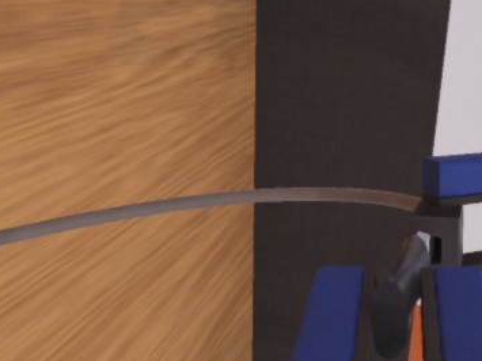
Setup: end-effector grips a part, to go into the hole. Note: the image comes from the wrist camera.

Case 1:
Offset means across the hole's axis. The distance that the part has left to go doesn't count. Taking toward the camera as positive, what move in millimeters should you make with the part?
-2 mm
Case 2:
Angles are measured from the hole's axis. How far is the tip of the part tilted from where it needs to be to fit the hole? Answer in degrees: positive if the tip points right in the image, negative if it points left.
+2°
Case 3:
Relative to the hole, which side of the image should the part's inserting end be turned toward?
Left
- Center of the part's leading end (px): (424, 246)
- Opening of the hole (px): (435, 250)
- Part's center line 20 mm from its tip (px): (409, 276)
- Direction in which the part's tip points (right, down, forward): [0.24, -0.17, 0.96]
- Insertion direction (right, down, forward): [0.20, -0.18, 0.96]
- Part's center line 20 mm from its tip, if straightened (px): (413, 277)
